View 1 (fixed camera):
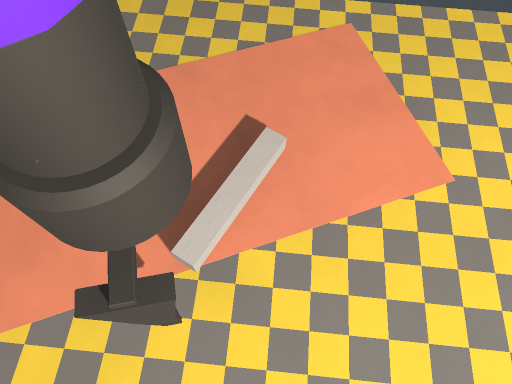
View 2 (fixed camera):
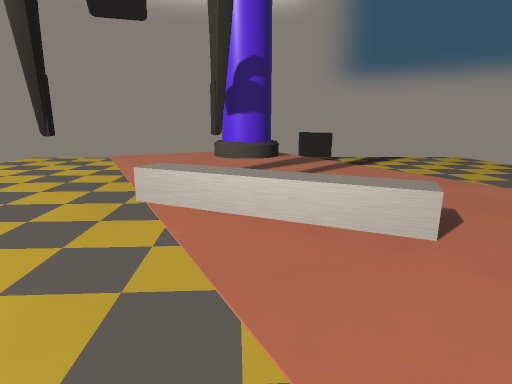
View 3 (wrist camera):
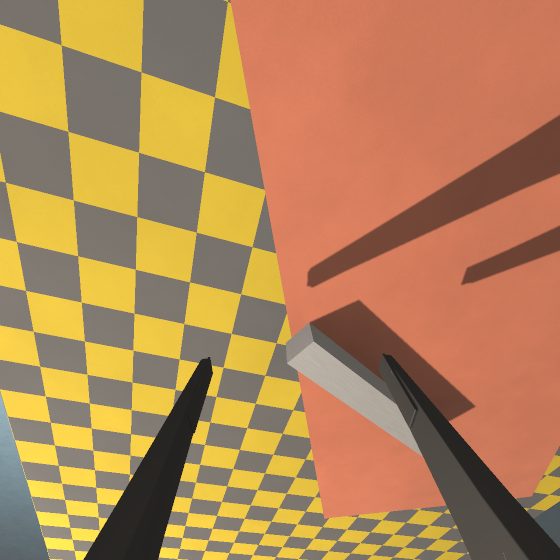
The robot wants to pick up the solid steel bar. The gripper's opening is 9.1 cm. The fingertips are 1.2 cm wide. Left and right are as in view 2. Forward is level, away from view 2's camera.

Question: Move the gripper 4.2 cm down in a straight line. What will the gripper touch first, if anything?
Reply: The table
